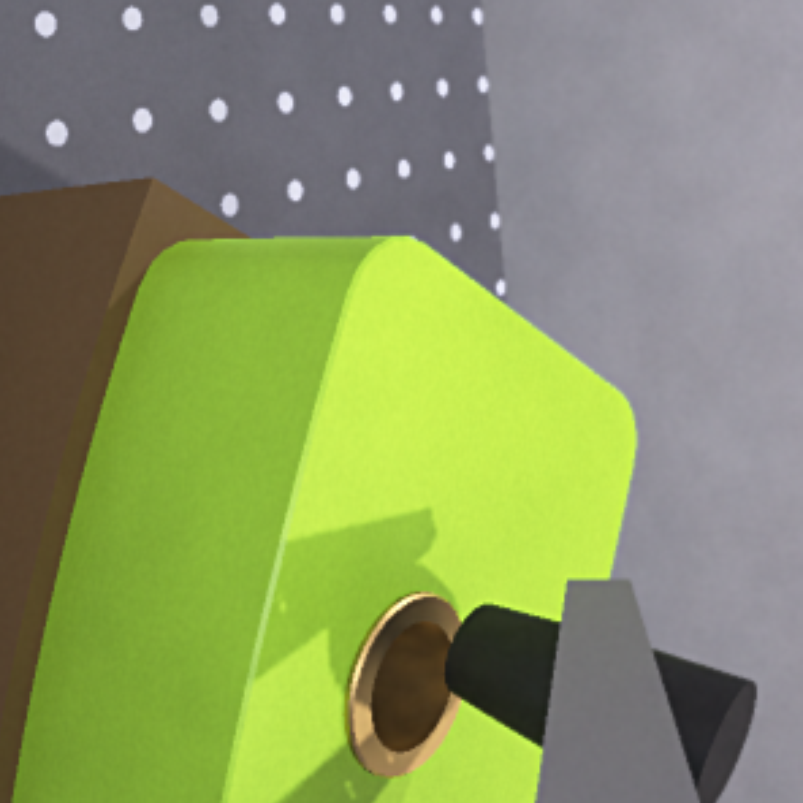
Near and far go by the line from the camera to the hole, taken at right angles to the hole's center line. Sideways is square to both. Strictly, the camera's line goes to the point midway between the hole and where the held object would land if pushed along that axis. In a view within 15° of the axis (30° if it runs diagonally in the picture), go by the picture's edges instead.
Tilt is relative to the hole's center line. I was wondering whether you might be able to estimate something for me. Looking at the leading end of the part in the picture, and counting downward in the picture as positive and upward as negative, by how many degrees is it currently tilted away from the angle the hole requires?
-7.8°
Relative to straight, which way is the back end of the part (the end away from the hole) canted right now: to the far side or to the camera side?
Far side
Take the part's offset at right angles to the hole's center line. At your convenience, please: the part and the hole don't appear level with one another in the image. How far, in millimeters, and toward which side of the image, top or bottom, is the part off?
Toward the top, 6.9 mm
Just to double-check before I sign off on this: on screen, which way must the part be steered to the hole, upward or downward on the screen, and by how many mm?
Downward, 6.9 mm
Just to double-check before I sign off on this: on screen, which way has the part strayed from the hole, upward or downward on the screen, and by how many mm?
Upward, 6.9 mm
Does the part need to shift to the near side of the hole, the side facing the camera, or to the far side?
near
